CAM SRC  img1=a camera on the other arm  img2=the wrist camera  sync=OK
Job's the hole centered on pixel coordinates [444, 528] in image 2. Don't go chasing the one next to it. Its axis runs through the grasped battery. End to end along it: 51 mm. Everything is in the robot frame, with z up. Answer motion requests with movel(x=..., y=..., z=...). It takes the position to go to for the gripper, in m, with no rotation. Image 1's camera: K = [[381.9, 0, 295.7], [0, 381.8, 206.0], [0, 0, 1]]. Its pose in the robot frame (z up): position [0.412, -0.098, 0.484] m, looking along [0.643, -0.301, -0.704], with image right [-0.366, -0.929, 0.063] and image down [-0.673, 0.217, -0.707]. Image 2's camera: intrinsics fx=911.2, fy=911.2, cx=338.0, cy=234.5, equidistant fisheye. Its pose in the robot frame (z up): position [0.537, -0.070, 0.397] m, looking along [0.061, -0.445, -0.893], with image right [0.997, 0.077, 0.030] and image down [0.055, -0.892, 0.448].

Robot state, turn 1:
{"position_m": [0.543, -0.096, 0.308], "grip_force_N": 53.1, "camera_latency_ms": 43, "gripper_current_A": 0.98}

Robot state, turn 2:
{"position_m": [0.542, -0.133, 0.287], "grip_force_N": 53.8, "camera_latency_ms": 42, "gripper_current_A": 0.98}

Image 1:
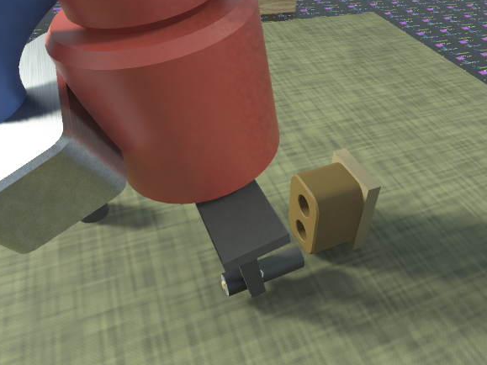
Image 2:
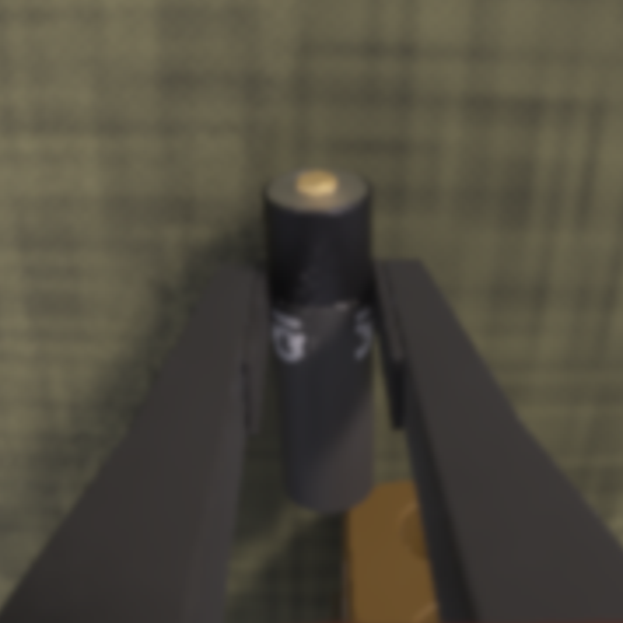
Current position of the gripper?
[0.542, -0.133, 0.287]

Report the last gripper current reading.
0.98 A

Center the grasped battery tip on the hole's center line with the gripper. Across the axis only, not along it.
movel(x=0.561, y=-0.131, z=0.288)
